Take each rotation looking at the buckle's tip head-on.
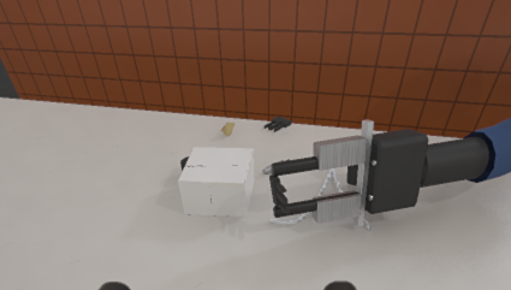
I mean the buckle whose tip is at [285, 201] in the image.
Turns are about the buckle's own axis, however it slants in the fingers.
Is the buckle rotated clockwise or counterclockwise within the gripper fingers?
Counterclockwise
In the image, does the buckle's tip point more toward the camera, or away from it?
Toward
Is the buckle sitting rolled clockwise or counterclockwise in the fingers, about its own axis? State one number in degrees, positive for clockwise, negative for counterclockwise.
-7
